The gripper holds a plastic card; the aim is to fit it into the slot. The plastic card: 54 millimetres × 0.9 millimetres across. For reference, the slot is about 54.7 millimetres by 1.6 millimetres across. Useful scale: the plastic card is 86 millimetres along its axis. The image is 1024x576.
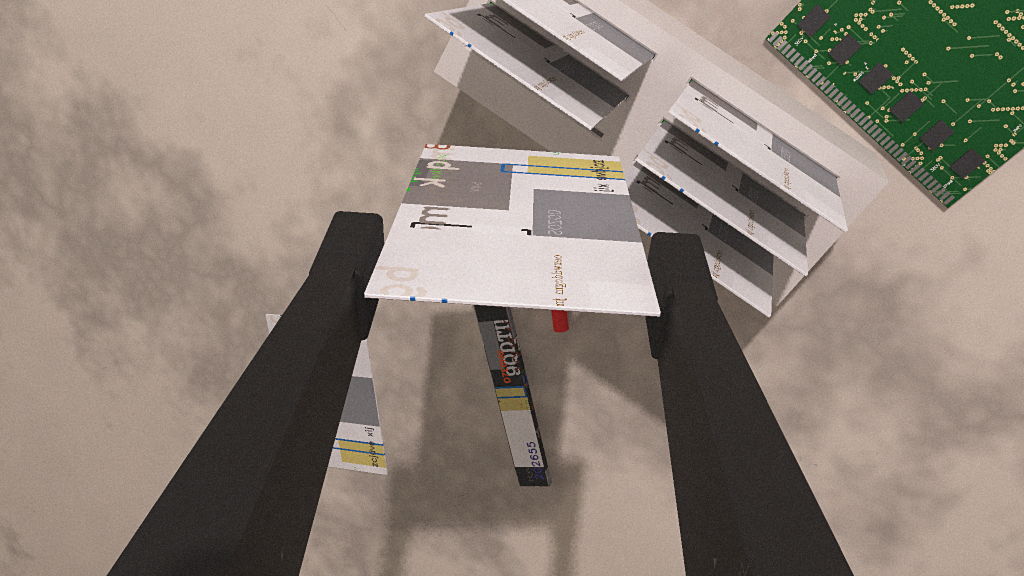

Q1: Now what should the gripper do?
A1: Swing the plastic card's rear end 16° left and 5° up in the image, pivoting on its tip. Turn it 26° clockwise, as seen from its rear end. Shift the plastic card 1.08 cm left and 0.90 cm up in the image. Then push it straight in.
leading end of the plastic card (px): (522, 151)
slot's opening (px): (534, 90)
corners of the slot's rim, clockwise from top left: (470, 43), (601, 133), (599, 137), (468, 47)
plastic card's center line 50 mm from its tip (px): (517, 224)
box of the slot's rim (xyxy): [468, 43, 601, 137]
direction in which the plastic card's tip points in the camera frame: [0.02, -0.48, 0.88]
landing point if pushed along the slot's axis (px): (565, 119)
